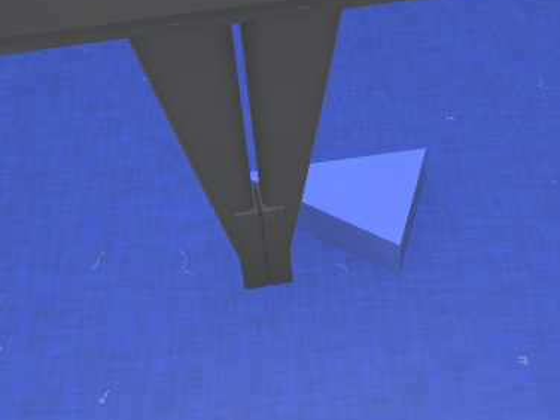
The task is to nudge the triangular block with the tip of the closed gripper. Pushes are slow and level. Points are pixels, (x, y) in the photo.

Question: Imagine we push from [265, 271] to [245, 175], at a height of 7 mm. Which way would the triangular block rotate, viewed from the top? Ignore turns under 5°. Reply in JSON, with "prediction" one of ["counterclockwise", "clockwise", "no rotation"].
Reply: {"prediction": "clockwise"}
